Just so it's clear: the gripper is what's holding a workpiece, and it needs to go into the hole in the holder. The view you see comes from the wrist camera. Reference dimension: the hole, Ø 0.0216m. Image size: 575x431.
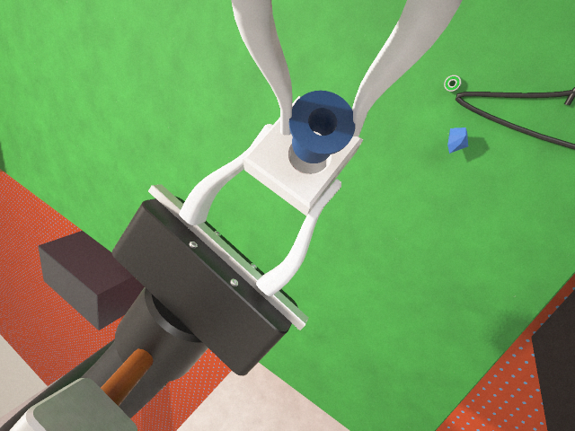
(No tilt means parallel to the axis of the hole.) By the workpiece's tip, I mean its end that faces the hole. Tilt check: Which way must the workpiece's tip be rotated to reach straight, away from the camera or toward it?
The tip must be rotated 6° toward the camera.

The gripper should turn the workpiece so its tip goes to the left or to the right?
So the tip goes to the right.

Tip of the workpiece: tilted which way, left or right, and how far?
4° to the left
